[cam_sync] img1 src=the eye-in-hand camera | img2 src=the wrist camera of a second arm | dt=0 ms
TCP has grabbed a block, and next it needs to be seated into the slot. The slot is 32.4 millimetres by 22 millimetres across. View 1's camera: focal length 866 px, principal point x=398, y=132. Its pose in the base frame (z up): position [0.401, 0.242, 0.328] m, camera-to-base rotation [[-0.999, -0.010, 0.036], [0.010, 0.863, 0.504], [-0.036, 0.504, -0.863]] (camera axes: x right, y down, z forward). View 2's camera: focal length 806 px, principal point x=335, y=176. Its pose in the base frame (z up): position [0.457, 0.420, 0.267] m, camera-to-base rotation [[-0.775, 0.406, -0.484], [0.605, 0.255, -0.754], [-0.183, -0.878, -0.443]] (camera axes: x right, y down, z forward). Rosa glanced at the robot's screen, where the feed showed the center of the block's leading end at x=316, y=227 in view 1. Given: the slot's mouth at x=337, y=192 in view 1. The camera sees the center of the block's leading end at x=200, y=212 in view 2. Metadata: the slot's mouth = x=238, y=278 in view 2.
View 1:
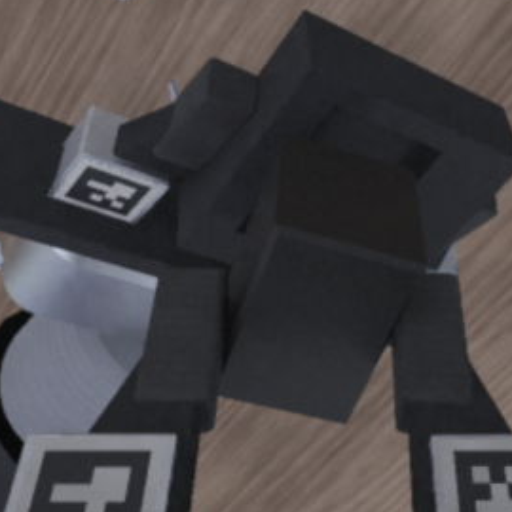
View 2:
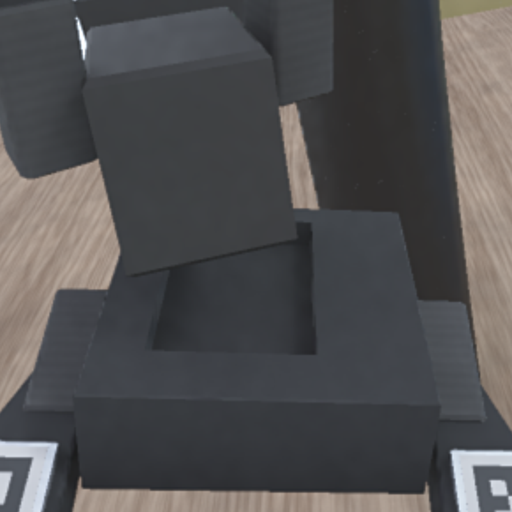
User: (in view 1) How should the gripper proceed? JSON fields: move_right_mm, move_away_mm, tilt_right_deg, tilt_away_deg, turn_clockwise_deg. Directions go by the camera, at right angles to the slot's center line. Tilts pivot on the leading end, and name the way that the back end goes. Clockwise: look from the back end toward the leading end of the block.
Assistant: {"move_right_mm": 4.3, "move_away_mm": 3.5, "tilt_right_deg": 5, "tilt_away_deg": 11, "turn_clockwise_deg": 13}
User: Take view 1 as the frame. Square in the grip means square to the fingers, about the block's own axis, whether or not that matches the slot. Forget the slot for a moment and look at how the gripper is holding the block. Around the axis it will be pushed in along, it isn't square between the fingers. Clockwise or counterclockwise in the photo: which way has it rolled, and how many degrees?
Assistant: clockwise, 17 degrees
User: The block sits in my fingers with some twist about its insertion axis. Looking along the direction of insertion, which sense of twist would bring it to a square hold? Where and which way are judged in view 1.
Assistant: Counterclockwise
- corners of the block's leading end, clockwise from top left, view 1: x=287, y=135, x=406, y=170, x=341, y=308, x=232, y=280
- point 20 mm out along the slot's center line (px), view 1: x=350, y=282
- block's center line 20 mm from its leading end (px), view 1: x=313, y=312
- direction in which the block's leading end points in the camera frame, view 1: [-0.06, -0.50, 0.86]
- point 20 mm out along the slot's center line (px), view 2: x=241, y=156
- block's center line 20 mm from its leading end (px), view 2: x=174, y=73
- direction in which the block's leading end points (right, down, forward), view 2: [0.11, 0.91, 0.39]
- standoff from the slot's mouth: 10.8 mm
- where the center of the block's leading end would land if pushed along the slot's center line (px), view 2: x=200, y=276
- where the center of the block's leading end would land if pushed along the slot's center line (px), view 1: x=311, y=181
